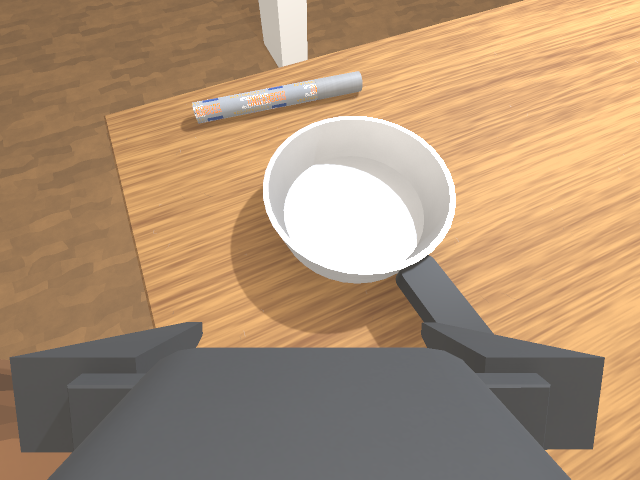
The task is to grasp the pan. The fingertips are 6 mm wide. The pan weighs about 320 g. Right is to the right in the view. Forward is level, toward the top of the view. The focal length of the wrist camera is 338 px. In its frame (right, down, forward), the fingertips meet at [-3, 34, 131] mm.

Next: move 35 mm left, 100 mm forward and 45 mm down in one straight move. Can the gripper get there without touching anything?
Yes
